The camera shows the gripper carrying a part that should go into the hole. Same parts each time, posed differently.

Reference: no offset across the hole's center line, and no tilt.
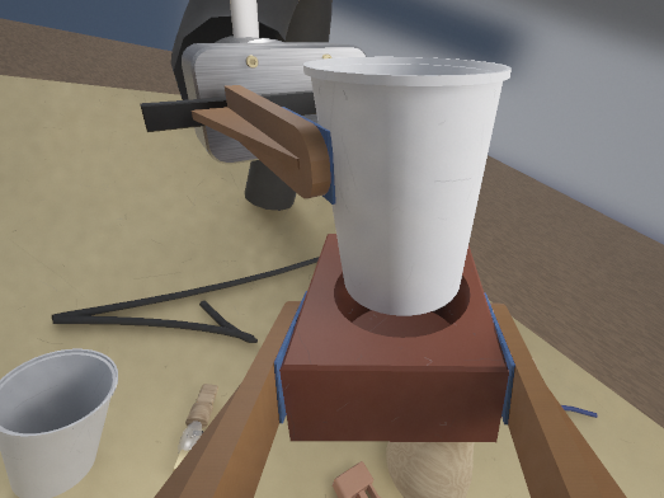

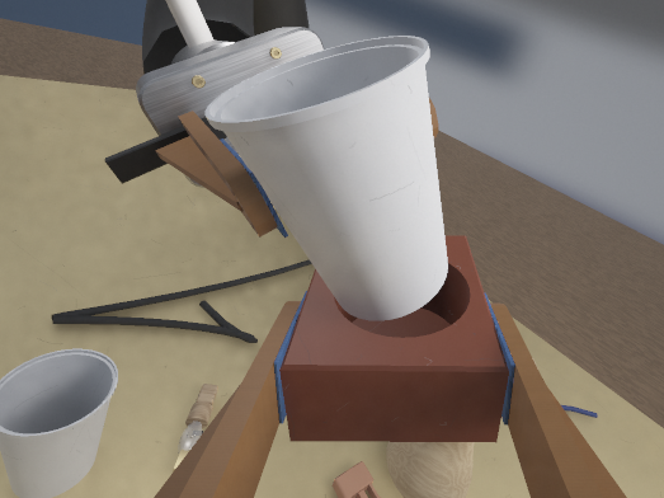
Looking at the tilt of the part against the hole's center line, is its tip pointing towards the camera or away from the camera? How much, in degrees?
9.6° away
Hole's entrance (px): x=402, y=287
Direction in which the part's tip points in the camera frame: [0.24, 0.81, 0.53]

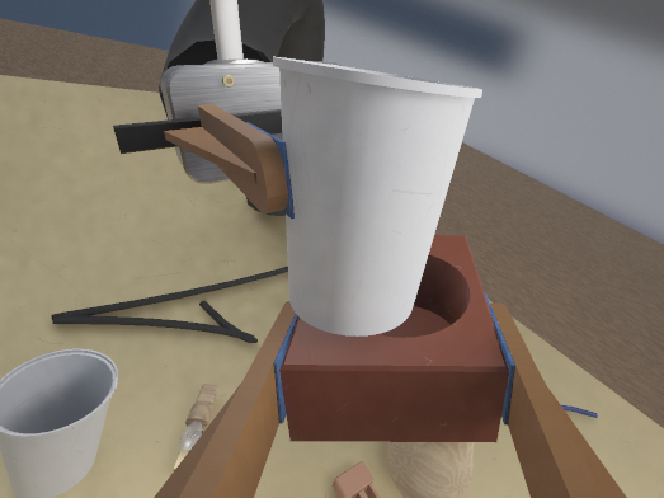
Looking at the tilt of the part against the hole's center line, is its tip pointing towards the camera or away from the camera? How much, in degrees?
5.2° towards
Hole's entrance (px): x=402, y=287
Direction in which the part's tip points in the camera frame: [-0.15, 0.94, 0.30]

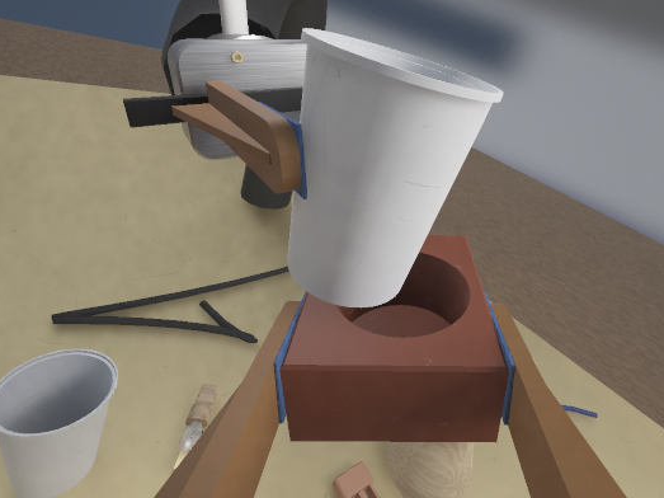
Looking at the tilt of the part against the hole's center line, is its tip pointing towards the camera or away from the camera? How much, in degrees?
1.6° away
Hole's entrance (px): x=402, y=287
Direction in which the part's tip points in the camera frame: [-0.29, 0.88, 0.39]

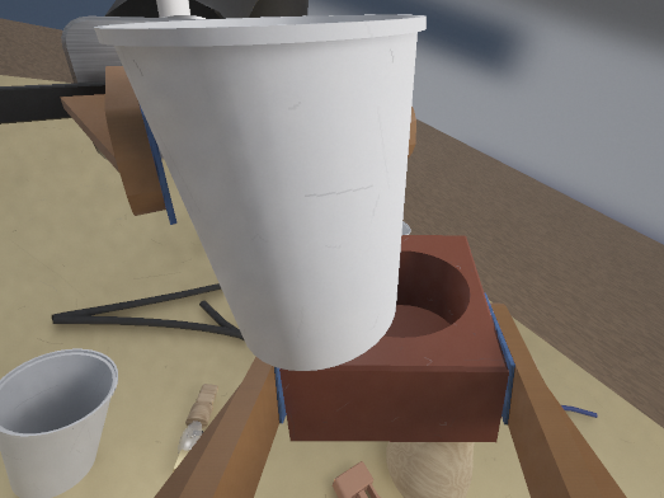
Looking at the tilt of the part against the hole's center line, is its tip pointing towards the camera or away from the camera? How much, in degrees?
2.6° away
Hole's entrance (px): x=402, y=287
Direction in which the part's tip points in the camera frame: [0.02, 0.90, 0.44]

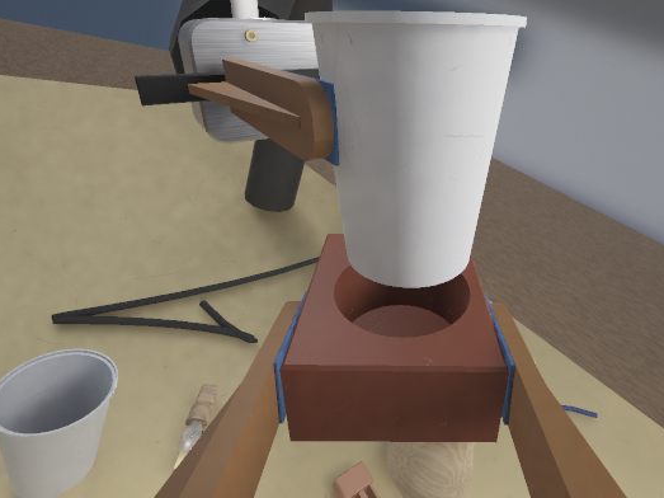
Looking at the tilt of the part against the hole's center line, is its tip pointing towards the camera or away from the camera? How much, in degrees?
0.4° towards
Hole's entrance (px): x=402, y=287
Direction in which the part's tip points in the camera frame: [-0.02, 0.92, 0.39]

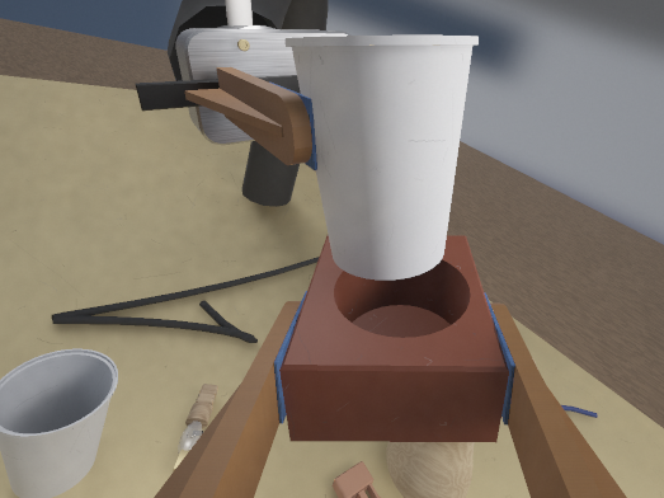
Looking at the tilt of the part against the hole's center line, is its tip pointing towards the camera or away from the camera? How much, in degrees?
2.6° towards
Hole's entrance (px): x=402, y=287
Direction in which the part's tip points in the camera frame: [0.01, 0.93, 0.36]

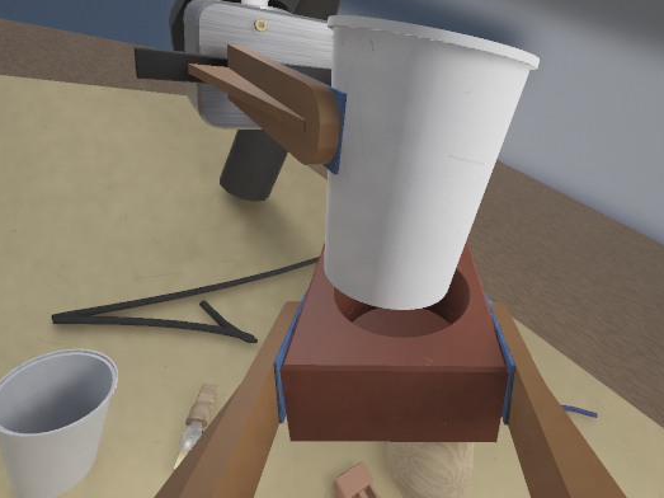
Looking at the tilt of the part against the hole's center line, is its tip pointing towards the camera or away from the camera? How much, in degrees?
5.9° towards
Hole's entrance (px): x=402, y=287
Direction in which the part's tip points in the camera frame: [-0.19, 0.94, 0.30]
